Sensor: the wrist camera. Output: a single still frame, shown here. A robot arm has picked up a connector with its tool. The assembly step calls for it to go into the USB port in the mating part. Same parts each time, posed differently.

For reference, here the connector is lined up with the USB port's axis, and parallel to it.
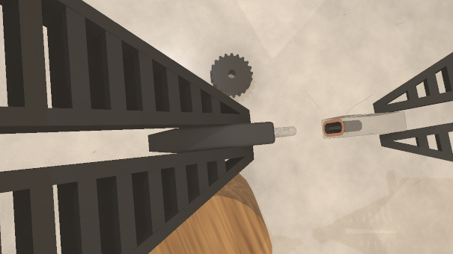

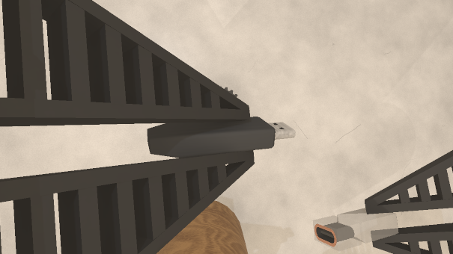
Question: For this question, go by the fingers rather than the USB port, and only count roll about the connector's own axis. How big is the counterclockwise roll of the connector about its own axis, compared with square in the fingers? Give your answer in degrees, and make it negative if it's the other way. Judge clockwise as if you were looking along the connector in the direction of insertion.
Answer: -24

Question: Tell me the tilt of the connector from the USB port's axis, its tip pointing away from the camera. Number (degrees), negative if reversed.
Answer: +1

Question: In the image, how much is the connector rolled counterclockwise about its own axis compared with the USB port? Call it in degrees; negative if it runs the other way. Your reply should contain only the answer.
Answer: -24

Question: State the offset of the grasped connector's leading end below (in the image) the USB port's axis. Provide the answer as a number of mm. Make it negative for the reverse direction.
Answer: -31
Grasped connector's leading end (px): x=288, y=129
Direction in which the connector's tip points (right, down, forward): [0.90, -0.07, 0.43]

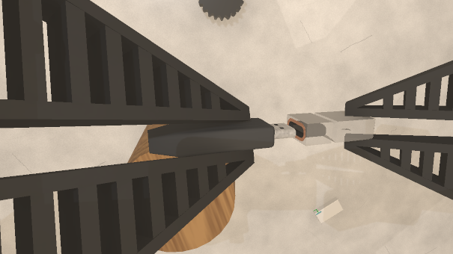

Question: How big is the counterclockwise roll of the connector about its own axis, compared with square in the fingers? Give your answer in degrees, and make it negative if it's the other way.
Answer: -19

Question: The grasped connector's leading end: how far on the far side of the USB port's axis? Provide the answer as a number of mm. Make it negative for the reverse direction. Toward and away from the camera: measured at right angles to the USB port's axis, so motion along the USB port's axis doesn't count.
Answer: 0

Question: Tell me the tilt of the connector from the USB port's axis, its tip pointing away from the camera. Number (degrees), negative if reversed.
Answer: 0

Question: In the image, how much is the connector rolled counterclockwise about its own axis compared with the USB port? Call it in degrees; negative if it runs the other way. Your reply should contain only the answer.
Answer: 0

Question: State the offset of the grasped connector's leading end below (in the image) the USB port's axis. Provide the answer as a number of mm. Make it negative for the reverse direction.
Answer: 0
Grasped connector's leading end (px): x=289, y=129
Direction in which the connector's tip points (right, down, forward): [0.92, -0.07, 0.38]

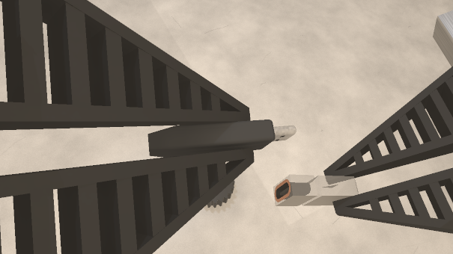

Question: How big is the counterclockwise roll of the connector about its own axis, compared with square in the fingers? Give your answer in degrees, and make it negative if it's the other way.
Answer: +13

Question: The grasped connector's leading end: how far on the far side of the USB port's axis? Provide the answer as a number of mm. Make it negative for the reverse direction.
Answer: -7

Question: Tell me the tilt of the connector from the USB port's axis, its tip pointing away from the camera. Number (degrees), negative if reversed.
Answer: -1

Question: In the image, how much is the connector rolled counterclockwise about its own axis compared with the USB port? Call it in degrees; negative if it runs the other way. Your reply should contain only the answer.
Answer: -10

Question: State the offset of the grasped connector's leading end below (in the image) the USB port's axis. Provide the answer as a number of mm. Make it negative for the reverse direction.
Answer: -17
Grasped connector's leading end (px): x=289, y=132
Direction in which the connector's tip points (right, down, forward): [0.92, -0.07, 0.38]

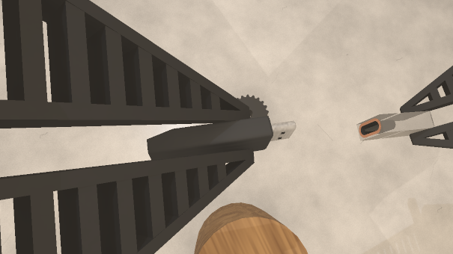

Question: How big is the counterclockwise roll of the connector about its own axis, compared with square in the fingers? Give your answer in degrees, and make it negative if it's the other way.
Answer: +20

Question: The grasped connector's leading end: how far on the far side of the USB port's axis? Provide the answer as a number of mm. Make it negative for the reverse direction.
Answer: -6

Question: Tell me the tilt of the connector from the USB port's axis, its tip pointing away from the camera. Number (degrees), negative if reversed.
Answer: -7

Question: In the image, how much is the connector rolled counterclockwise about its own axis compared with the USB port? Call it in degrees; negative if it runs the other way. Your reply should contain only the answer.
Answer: +10

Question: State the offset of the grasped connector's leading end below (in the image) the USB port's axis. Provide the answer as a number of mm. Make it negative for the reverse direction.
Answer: -2
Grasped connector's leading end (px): x=291, y=129
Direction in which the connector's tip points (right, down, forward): [0.95, -0.14, 0.27]

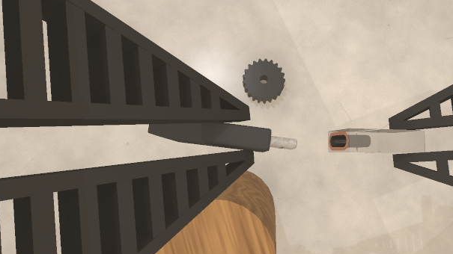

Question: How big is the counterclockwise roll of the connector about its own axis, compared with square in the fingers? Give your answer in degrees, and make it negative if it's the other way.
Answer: +3

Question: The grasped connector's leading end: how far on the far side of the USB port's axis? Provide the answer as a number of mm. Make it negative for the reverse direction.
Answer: +2

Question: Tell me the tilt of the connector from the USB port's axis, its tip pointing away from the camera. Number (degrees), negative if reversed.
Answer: -8

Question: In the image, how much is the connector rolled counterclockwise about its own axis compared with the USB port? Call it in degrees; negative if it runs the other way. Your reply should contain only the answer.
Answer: +2

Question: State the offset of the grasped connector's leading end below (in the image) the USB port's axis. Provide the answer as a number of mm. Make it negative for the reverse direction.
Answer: +1
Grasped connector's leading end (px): x=294, y=144
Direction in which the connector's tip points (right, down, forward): [0.99, 0.13, 0.10]

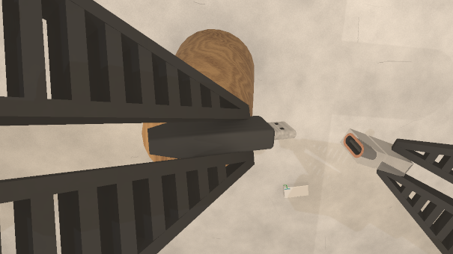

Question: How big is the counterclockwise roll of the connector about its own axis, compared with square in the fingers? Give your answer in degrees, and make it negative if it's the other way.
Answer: -26

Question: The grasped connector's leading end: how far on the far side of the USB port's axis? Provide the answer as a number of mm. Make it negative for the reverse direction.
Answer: -3

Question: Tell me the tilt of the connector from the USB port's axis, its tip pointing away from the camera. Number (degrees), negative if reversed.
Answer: -2

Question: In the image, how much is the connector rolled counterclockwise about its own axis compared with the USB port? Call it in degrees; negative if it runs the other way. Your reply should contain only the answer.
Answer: +11

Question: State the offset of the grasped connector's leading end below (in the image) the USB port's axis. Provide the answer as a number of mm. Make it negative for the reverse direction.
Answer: +2
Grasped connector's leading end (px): x=289, y=129
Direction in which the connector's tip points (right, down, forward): [0.92, -0.07, 0.38]

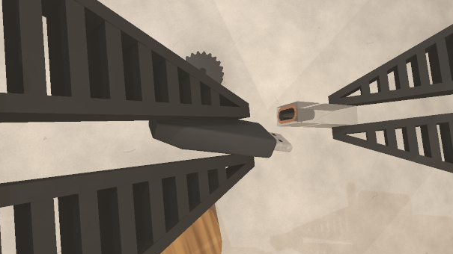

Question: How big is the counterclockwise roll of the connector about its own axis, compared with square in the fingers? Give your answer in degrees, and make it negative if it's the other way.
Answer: -32

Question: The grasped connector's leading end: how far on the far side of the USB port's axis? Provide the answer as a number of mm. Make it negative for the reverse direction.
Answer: -3

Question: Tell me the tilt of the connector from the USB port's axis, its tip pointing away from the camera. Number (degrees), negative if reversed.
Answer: +7

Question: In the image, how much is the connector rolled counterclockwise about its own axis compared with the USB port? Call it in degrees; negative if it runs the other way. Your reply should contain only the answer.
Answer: -30

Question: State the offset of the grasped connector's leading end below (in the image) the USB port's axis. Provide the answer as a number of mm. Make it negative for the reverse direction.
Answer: +8
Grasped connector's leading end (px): x=284, y=142
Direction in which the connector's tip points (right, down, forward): [0.82, 0.14, 0.56]
